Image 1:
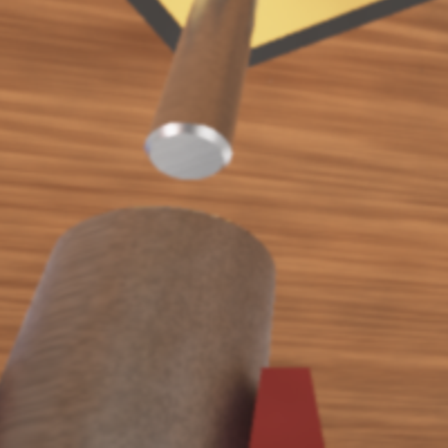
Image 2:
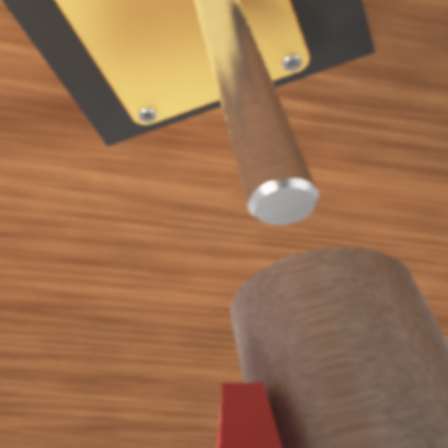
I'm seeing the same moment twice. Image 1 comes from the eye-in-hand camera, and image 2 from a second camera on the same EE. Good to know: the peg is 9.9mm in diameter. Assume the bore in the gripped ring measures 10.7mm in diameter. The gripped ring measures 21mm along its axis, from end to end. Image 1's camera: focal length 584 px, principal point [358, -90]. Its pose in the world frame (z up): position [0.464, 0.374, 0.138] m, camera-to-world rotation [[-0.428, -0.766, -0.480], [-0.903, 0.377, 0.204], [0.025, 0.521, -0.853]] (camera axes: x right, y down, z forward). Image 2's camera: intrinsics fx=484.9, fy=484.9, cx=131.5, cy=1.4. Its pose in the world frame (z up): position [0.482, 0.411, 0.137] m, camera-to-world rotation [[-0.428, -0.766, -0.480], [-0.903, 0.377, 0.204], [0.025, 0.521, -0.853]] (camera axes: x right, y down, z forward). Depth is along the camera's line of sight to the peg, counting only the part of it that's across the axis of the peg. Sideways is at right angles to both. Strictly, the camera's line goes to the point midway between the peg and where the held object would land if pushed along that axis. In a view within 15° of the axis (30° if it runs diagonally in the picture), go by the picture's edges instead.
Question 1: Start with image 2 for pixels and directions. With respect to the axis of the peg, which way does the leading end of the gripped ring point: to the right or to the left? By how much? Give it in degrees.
1° left

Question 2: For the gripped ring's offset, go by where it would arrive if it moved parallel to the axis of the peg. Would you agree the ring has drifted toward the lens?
No

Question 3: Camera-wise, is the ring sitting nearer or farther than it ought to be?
farther

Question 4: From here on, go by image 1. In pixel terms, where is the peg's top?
[186, 157]

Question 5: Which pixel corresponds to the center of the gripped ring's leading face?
[166, 268]

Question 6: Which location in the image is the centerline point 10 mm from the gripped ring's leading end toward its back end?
[137, 393]

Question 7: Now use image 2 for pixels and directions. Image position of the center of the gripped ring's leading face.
[320, 299]

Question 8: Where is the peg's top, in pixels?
[285, 206]

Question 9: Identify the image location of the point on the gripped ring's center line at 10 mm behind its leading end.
[356, 402]

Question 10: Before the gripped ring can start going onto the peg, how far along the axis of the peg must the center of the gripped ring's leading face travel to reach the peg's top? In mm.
12 mm

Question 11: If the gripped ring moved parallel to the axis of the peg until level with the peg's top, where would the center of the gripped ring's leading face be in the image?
[289, 208]

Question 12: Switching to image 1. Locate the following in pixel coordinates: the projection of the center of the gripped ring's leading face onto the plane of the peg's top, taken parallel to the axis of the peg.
[193, 159]
